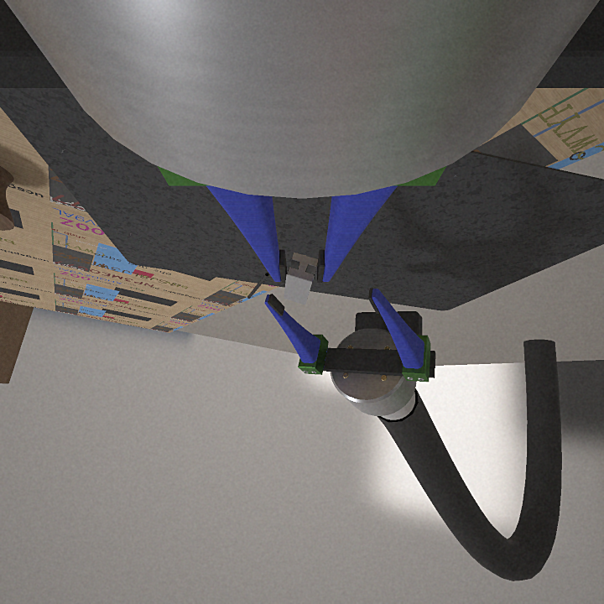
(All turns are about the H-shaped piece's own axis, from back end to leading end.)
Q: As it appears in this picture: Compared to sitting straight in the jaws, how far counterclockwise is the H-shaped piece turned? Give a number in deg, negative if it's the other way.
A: -16
